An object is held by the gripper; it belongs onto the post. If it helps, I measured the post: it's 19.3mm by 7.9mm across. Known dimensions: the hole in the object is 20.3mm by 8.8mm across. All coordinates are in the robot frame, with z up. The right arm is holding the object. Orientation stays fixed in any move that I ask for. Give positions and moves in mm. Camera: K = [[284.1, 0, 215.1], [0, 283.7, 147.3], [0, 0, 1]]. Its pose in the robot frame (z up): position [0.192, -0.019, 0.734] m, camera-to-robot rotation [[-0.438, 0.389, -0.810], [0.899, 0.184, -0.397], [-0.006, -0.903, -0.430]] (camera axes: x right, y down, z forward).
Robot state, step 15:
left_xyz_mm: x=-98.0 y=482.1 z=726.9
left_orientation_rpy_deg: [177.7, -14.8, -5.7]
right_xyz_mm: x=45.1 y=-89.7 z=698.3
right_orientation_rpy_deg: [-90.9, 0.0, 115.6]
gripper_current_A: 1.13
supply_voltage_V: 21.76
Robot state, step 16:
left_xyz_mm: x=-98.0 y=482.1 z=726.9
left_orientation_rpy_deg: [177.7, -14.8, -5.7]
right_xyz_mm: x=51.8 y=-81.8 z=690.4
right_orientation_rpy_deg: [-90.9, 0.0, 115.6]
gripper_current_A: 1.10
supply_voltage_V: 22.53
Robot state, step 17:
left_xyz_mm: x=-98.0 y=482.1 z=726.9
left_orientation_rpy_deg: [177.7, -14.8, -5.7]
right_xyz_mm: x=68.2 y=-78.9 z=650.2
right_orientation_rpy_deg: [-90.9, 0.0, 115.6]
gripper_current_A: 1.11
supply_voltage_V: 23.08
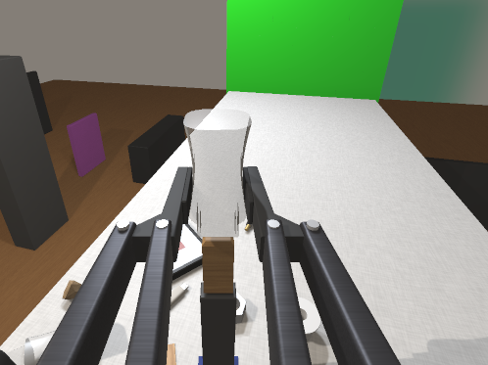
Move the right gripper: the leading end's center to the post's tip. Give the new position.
x=68.4 y=-78.6 z=643.7
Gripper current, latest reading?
1.11 A
